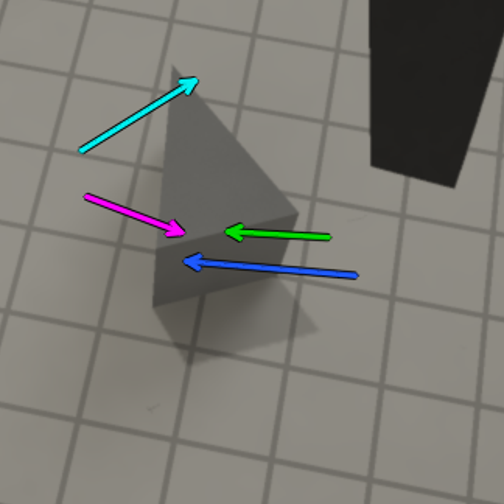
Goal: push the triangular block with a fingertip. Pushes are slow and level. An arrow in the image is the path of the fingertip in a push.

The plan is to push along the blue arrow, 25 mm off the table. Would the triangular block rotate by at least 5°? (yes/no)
yes
